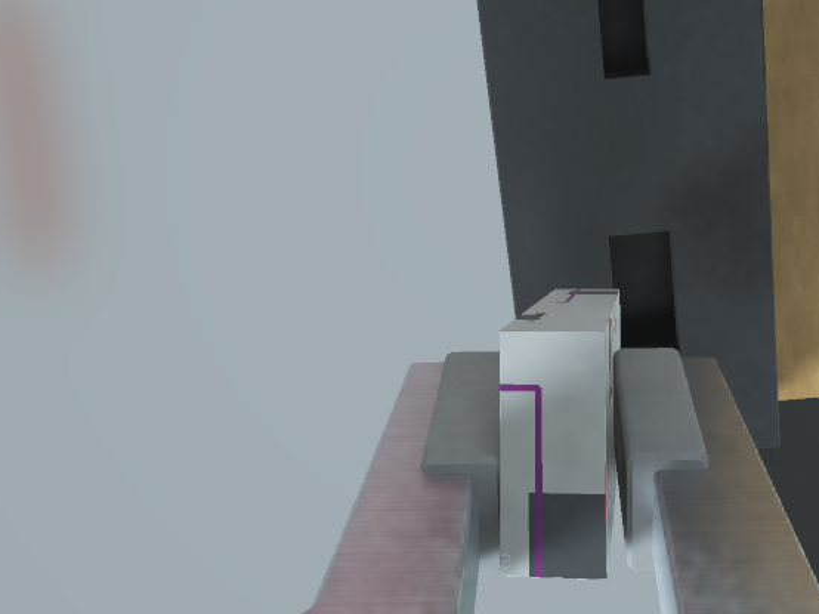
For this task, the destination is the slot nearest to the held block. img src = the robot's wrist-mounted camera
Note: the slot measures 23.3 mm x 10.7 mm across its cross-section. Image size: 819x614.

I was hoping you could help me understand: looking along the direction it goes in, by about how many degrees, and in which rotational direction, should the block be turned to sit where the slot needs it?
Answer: 4° counterclockwise
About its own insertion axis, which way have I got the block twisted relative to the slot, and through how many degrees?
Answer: Clockwise, through 4 degrees.
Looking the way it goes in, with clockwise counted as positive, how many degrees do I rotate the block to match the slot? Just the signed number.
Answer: -4
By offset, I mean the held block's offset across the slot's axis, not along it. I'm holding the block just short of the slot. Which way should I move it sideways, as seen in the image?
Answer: Right.
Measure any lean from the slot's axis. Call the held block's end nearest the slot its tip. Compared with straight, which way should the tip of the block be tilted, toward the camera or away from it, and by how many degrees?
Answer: Toward the camera, 20°
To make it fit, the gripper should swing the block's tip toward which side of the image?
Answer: Left
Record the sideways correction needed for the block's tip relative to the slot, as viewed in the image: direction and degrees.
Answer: Left, 2°
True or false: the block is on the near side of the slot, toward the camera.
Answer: False
